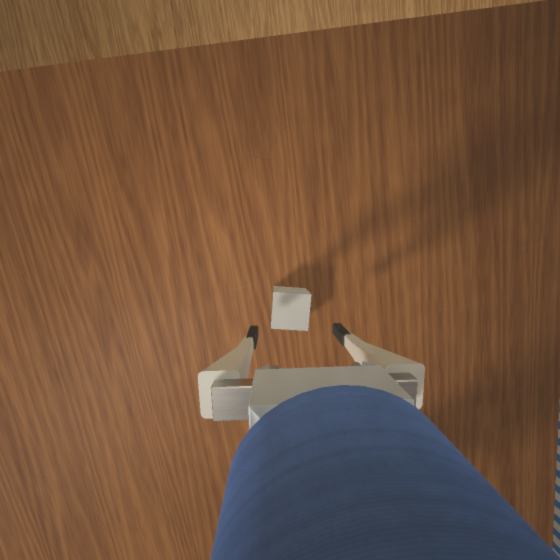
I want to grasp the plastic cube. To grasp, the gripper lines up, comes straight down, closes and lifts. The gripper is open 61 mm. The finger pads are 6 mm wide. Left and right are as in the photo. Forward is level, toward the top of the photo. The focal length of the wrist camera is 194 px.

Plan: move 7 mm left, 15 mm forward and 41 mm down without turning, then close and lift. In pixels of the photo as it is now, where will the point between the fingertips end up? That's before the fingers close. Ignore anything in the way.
[284, 300]

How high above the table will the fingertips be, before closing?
21 mm

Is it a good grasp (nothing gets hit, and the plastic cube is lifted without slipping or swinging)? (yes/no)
yes

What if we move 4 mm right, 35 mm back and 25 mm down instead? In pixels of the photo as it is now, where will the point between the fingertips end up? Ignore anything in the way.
[296, 354]

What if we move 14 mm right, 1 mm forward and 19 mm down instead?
[308, 320]

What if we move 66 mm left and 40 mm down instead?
[226, 315]
